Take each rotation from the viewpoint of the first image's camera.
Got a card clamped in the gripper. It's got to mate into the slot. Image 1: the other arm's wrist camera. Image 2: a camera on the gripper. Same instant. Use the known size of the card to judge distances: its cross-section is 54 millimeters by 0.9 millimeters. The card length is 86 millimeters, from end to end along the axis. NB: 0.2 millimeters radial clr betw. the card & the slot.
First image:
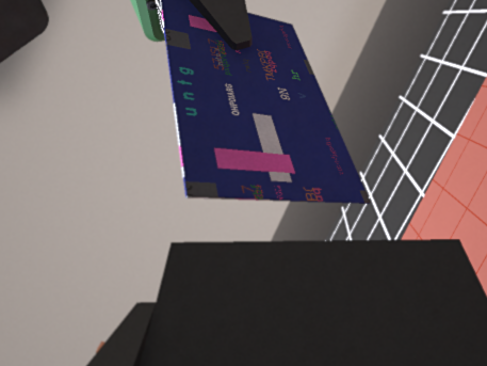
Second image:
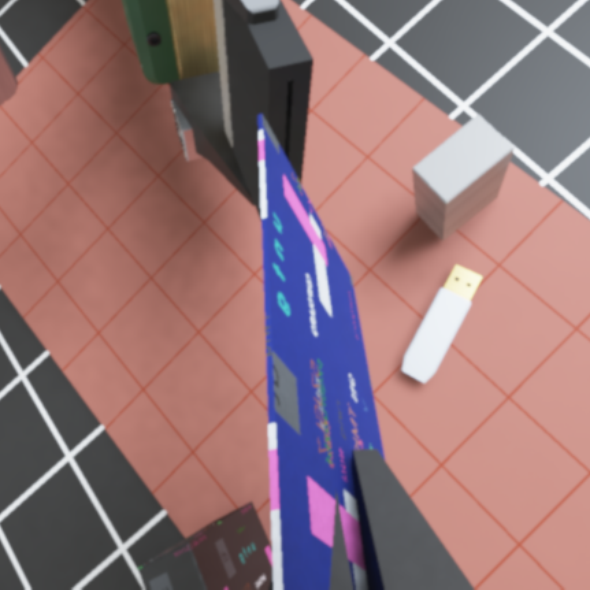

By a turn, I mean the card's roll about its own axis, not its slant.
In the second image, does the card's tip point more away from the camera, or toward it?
Away
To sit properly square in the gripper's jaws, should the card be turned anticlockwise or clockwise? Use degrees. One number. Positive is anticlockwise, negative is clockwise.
23
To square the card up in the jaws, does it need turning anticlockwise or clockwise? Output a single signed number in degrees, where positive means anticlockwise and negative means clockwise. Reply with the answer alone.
23
